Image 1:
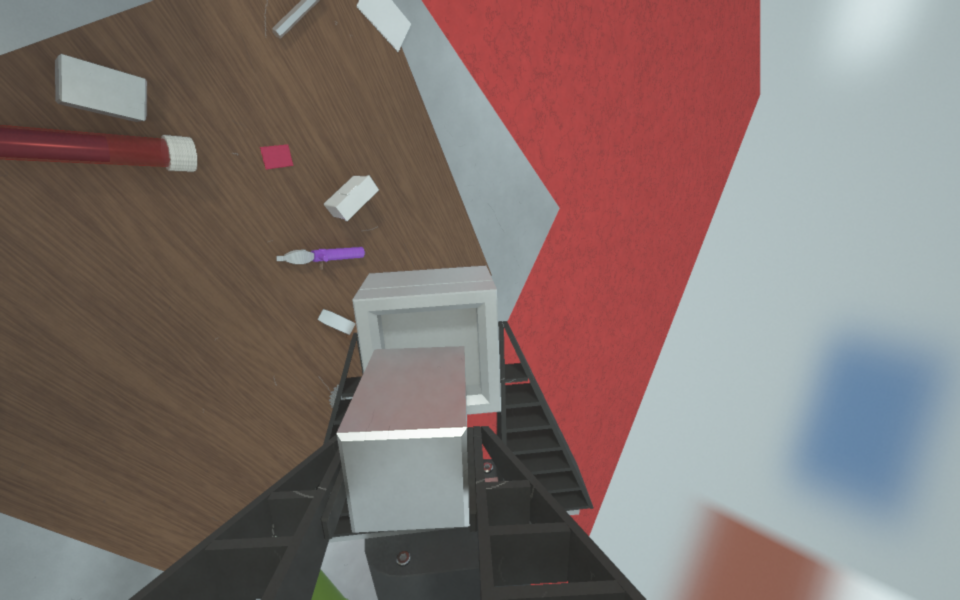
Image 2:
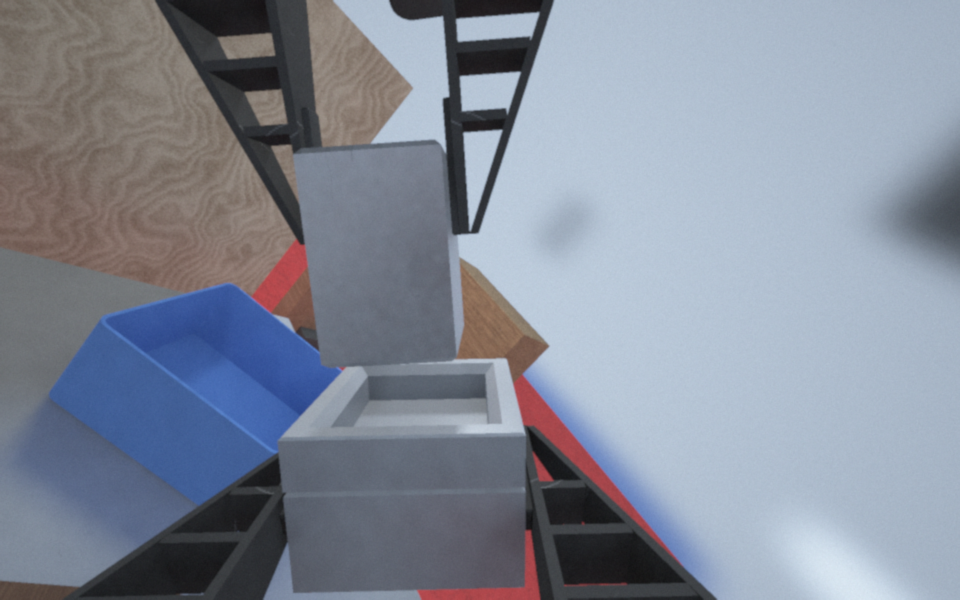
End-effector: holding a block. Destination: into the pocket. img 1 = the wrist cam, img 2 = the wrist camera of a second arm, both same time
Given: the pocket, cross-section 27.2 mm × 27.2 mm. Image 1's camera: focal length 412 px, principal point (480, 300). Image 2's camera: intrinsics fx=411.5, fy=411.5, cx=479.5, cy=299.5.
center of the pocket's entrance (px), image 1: (431, 359)
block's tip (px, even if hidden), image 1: (422, 385)
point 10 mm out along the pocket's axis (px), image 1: (430, 377)
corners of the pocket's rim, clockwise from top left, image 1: (375, 317), (478, 310), (482, 398), (387, 406)
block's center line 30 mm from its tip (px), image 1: (409, 467)
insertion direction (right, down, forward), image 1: [-0.09, -0.31, 0.94]
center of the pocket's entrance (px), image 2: (418, 389)
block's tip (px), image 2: (402, 347)
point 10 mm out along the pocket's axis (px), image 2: (416, 340)
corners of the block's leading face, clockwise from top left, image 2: (329, 368), (365, 336), (459, 330), (451, 361)
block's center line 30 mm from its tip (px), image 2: (386, 183)
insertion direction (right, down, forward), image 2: [0.01, 0.99, 0.17]
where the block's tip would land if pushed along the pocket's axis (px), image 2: (405, 393)
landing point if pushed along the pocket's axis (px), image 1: (424, 368)
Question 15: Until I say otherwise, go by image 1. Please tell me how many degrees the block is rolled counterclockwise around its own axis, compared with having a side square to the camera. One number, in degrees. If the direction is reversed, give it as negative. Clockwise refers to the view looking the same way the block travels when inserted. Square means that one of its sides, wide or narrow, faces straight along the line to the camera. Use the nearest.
12
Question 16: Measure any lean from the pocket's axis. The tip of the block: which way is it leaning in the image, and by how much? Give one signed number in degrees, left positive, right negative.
-3°
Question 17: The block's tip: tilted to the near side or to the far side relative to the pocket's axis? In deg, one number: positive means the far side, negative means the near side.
-1
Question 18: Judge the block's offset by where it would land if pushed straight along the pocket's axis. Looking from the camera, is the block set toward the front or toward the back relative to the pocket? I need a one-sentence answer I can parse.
It is set toward the back.
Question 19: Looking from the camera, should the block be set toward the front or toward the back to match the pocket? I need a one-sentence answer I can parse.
It should be set toward the front.
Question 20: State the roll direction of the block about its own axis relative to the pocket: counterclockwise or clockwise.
clockwise
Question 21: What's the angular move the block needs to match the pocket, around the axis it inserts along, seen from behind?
2 degrees counterclockwise
